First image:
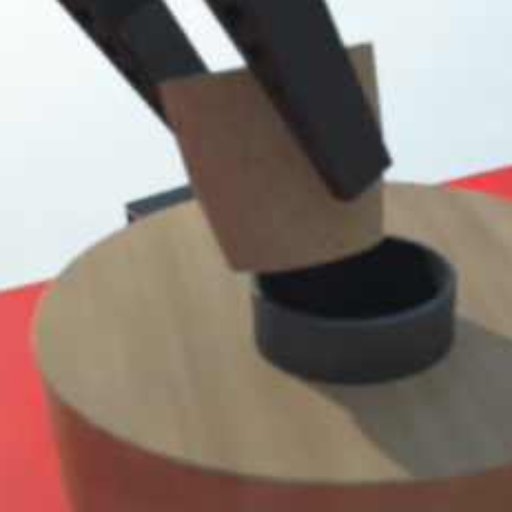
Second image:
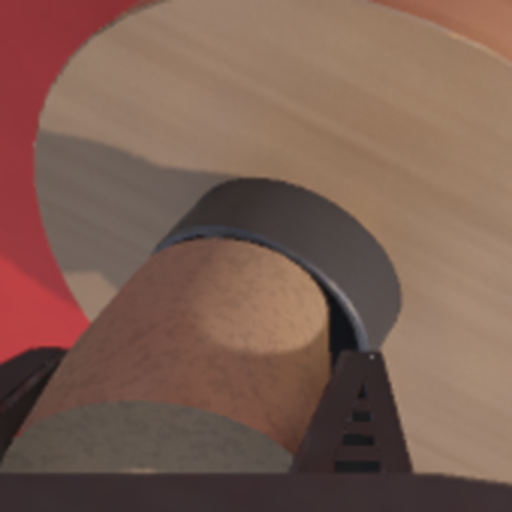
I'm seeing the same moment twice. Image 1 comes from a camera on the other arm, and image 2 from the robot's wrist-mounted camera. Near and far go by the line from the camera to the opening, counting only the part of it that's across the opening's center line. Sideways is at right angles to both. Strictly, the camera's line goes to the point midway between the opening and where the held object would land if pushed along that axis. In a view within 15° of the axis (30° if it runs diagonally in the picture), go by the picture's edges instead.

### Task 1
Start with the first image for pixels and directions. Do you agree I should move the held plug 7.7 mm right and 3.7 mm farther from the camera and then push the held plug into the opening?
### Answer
No. Swing the held plug's tail end 10 degrees right and 14 degrees closer to the camera, pivoting on its leading end. Then make that move, and guide it straight in.
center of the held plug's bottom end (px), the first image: (305,250)
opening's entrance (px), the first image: (353,273)
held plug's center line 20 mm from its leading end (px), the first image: (278,121)
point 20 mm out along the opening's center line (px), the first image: (352,155)
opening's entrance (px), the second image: (256,320)
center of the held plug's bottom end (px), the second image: (230,309)
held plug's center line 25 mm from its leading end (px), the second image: (173,470)
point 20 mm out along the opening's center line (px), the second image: (171,432)
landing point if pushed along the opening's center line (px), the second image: (254,279)
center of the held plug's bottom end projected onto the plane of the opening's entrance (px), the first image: (307,284)

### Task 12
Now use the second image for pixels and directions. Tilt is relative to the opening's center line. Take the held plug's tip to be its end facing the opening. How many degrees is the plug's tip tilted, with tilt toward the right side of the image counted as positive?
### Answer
-14°

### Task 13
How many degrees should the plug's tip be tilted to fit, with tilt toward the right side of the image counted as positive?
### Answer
14°
